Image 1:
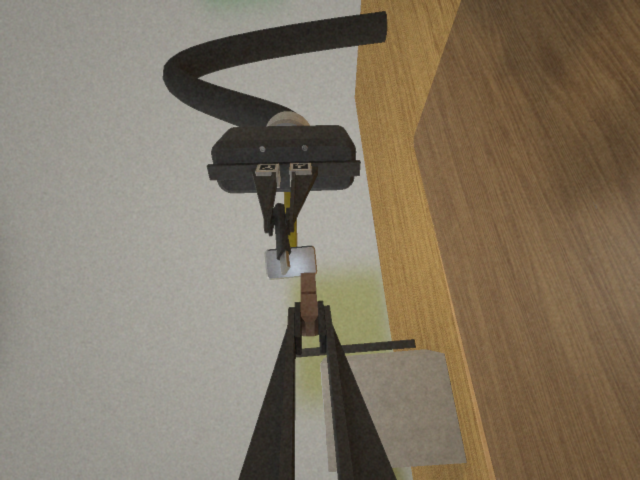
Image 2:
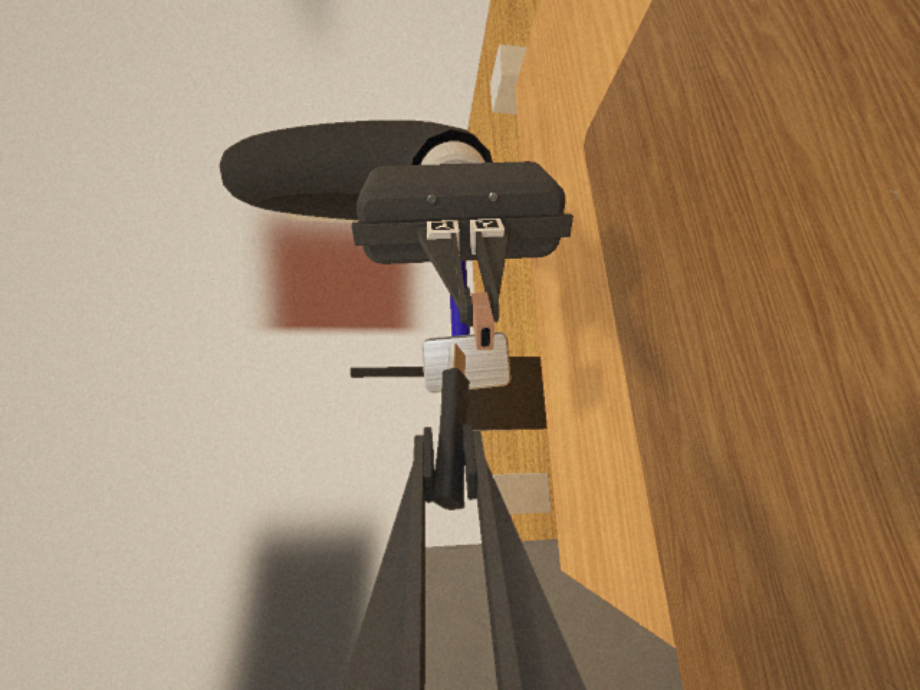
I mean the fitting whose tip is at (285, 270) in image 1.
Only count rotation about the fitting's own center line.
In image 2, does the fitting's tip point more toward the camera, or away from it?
Away
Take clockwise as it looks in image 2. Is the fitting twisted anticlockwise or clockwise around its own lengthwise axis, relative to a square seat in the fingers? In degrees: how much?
Anticlockwise, 28 degrees
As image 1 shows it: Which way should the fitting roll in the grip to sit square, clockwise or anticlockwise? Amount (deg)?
Anticlockwise, 28 degrees
